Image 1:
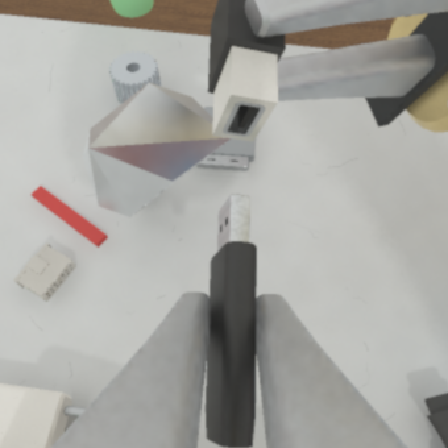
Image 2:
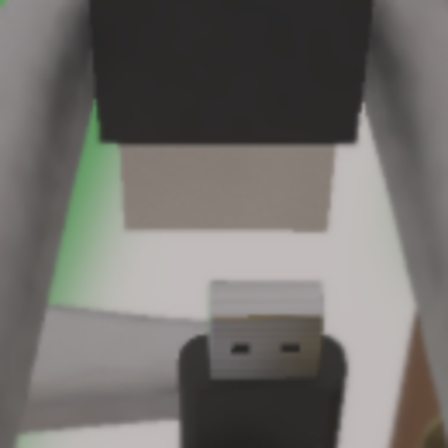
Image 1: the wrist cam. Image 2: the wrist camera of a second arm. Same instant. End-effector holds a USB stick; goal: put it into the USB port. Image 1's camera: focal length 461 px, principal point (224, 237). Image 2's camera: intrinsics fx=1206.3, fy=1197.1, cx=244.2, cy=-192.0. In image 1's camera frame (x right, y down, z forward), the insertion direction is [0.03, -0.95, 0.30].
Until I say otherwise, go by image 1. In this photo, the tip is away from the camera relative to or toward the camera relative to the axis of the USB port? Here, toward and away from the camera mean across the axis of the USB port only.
away
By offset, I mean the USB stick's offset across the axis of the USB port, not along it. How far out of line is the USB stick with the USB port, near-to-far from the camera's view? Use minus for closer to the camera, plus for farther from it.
+4.1 mm
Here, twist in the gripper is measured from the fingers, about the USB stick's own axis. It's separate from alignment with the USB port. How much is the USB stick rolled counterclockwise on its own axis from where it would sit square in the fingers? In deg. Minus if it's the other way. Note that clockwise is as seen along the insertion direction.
-15
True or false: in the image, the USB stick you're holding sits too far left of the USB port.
True
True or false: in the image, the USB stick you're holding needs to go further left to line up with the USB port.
False
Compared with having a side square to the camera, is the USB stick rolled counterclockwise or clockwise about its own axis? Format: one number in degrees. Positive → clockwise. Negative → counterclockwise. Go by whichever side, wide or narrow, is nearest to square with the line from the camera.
15
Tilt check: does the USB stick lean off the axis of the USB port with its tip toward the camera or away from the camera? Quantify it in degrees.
0 degrees
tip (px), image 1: (233, 203)
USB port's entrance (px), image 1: (243, 120)
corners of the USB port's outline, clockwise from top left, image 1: (240, 104), (261, 107), (245, 134), (226, 131)
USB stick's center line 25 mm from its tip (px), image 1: (231, 308)
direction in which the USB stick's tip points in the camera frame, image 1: [0.03, -0.95, 0.30]
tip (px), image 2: (266, 297)
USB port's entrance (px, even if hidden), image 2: (226, 181)
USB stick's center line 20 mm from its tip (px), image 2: (260, 399)
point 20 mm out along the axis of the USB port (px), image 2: (223, 303)
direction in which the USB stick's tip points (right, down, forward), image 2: [0.02, -0.82, -0.57]
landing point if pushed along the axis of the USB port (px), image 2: (273, 175)
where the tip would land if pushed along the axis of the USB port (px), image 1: (235, 129)
